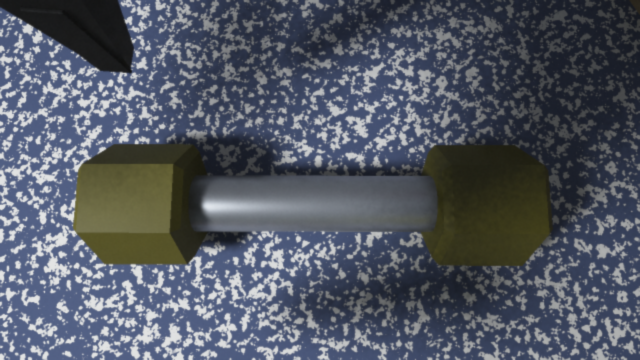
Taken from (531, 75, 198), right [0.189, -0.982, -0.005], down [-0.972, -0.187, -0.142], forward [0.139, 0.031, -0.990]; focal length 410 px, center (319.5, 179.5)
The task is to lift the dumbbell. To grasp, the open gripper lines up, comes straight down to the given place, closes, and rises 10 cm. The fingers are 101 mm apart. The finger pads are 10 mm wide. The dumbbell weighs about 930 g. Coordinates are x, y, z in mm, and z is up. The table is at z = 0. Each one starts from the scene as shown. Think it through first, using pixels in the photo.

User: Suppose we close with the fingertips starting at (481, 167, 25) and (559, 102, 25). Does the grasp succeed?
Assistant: Open fingertips: (79, 315) and (273, 161)
Their height above the table: 25 mm
Way in: clear.
The fingers overlap it by 20 mm from their tips.
They meet a corner or a slope.
That's too steep for friction to hold.
Answer: No

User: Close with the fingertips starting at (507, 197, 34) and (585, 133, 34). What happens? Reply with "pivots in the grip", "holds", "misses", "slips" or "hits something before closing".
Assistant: Open fingertips: (9, 238) and (211, 84)
Their height above the table: 34 mm
Way in: clear.
The fingers overlap it by 11 mm from their tips.
They meet a corner or a slope.
That's too steep for friction to hold.
Answer: slips

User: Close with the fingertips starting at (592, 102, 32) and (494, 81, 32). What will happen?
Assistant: Open fingertips: (287, 82) and (289, 329)
Their height above the table: 32 mm
Way in: clear.
The fingers overlap it by 3 mm from their tips.
They meet a corner or a slope.
That's too steep for friction to hold.
Answer: It slips out of the fingers as they lift.

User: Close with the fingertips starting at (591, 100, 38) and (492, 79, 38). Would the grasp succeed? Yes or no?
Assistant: Open fingertips: (289, 81) and (292, 338)
Their height above the table: 38 mm
Way in: clear.
Between the pads: nothing. They close 3 mm short of it.
Answer: No
